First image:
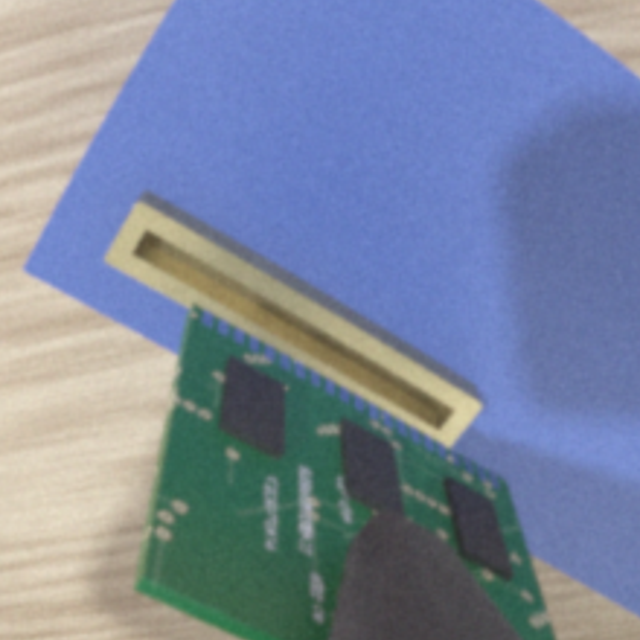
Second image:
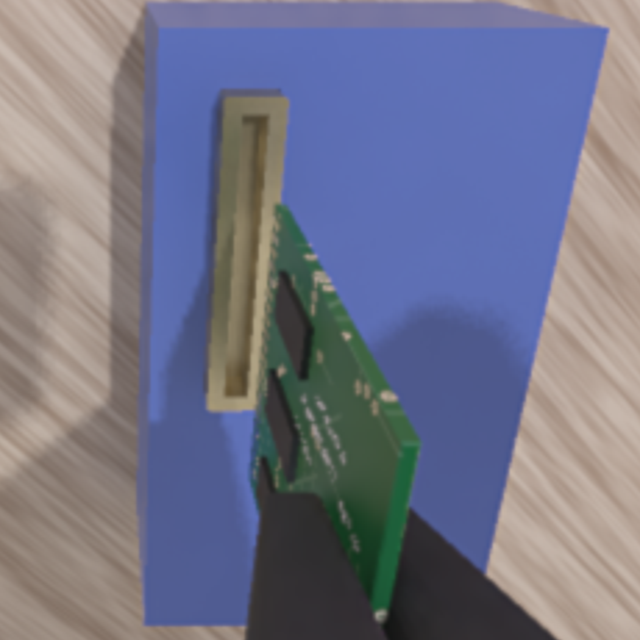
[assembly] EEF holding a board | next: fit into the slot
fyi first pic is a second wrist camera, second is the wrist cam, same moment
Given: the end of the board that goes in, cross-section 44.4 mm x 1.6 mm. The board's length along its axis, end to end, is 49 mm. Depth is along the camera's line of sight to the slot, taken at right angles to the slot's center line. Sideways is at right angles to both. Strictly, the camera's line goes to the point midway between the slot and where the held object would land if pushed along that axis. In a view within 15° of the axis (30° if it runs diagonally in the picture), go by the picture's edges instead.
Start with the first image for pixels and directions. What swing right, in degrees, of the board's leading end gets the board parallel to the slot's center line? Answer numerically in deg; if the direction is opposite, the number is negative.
2
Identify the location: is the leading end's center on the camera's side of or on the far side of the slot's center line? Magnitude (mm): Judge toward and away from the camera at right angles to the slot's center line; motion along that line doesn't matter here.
Far side, 3.0 mm
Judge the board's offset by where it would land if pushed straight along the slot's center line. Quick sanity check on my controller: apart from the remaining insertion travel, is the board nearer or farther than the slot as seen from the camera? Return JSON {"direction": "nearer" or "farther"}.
{"direction": "farther"}
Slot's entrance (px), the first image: (299, 333)
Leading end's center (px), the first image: (355, 399)
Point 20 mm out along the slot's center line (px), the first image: (295, 406)
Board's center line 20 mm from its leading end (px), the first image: (367, 495)
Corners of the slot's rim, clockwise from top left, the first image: (145, 228), (456, 410), (439, 431), (131, 254)
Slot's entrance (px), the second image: (245, 266)
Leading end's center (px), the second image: (265, 350)
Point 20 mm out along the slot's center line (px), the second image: (270, 329)
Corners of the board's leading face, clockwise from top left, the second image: (273, 206), (286, 206), (258, 473), (248, 473)
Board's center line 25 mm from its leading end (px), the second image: (307, 468)
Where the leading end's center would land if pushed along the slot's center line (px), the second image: (250, 308)
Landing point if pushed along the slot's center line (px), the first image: (352, 353)
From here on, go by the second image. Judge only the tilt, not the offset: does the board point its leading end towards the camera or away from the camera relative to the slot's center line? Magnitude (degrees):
Towards, 2°
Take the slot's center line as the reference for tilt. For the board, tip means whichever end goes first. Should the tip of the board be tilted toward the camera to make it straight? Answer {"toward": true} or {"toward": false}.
{"toward": false}
